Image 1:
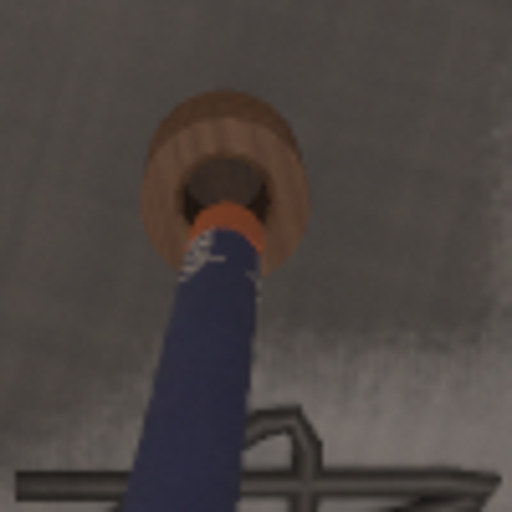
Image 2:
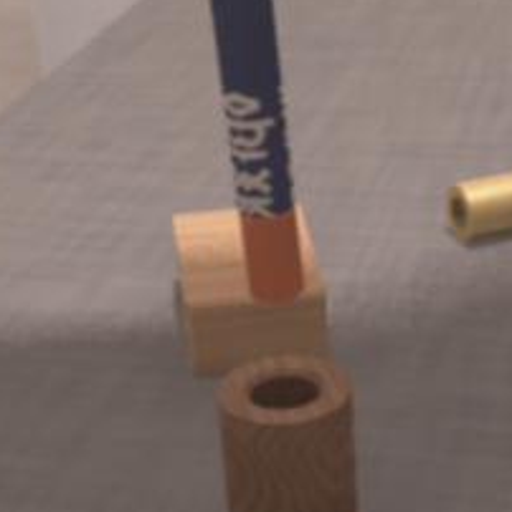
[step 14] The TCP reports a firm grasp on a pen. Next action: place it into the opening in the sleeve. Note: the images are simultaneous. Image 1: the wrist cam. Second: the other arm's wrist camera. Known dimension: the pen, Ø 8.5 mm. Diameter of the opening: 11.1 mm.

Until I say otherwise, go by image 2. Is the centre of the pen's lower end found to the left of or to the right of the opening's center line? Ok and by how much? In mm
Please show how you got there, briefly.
Leading end at (277, 294), opening at (284, 388)
Gap along the axis ≈ 17.1 mm
Pushed straight in, it lands at (284, 391)
Its miss has a component of 0.0 px right
Scale that way ≈ 6.44 px/mm
Offset = 0.0 / 6.44 = 0.0 mm
Answer: 0.0 mm
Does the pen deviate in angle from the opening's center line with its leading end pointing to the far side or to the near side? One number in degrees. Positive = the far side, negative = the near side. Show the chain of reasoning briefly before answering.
If it were straight, the pen would be seen about 63° from end-on
It's seen about 62° from end-on
Its rear end leans 63 - 62 = 1° to the near side, so its leading end points to the far side
Answer: +1
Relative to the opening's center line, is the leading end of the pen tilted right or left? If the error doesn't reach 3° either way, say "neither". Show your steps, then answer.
Leading end at (277, 294)
30 mm back along its center line: (254, 106)
If it were straight, that would be at (263, 104)
The difference has a component of 9.6 px left
At about 7.16 px/mm, that's 9.6 / 7.16 = 1.3 mm
Its rear end leans asin(1.3 / 30) = 2° that way, so its leading end points right
Answer: neither
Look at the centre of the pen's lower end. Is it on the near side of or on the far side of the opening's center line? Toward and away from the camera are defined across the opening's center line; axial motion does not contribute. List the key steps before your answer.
Leading end at (277, 294), opening at (284, 388)
Gap along the axis ≈ 17.1 mm
Pushed straight in, it lands at (284, 391)
Its miss has a component of 3.5 px to the near side
Scale that way ≈ 3.23 px/mm
Offset = 3.5 / 3.23 = 1.1 mm
Answer: Near side
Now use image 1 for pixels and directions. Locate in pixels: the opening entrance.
(225, 202)
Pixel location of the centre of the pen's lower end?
(227, 236)
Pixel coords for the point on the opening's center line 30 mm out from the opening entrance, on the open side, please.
(227, 248)
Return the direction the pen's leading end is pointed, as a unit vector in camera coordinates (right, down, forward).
[0.08, -0.03, 1.00]
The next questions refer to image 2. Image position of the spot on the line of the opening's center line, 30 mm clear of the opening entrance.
(271, 212)
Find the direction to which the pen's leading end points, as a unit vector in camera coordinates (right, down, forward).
[0.07, 0.86, 0.50]
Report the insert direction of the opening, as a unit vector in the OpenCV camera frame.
[0.03, 0.88, 0.48]
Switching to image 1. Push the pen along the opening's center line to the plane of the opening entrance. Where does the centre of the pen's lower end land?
(225, 211)
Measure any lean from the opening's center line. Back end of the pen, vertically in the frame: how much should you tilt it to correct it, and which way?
2°, up
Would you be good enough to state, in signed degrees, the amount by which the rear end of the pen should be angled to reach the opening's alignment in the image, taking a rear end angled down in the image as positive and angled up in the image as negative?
-2°
